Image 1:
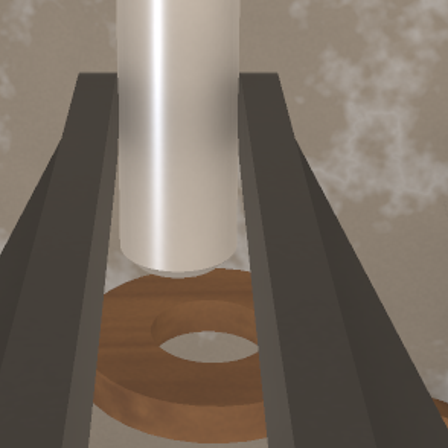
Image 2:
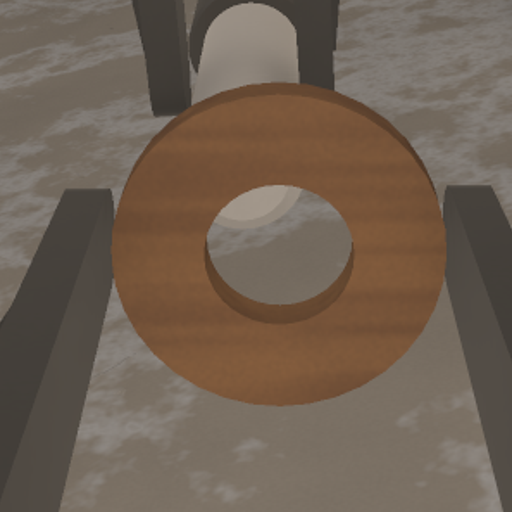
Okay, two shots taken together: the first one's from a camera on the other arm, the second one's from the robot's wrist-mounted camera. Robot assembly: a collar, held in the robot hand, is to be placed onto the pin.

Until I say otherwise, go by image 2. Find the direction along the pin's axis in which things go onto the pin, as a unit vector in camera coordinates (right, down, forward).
[-0.02, -0.30, 0.95]
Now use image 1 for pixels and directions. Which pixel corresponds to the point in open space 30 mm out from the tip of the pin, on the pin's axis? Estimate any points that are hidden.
[178, 442]
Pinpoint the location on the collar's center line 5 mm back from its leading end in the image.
[209, 360]
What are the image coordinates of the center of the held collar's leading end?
[210, 330]
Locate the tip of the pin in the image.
[178, 256]
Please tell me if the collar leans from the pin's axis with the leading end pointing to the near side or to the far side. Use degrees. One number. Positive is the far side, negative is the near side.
0.5
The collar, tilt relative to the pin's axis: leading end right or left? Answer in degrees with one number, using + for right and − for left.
0.5
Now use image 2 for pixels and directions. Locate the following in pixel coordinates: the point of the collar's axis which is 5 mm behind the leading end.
[279, 254]
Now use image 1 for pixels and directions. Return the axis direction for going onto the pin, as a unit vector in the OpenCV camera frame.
[0.00, -0.96, -0.27]
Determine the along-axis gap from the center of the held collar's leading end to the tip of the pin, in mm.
13.4 mm
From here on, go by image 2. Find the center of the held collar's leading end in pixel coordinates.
[279, 238]
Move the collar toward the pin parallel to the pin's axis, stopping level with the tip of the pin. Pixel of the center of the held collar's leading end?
[279, 196]
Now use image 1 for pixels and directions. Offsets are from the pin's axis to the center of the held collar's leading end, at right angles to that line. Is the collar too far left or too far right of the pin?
right
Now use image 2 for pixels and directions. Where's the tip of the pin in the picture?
[242, 175]
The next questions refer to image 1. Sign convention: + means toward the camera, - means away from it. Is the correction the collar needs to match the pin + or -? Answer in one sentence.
The correction is +.
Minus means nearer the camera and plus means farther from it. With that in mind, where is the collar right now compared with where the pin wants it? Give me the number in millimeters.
+3.2 mm
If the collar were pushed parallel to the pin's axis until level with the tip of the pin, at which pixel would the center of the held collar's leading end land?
[211, 245]
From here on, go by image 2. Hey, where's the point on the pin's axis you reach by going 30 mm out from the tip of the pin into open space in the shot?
[234, 274]
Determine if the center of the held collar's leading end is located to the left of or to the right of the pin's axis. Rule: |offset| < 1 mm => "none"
right
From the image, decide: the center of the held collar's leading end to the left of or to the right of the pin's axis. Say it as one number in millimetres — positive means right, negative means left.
4.9
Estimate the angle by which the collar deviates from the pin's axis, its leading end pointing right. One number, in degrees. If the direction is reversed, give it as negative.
0.6
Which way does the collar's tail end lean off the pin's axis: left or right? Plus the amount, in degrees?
left, 0.6 degrees
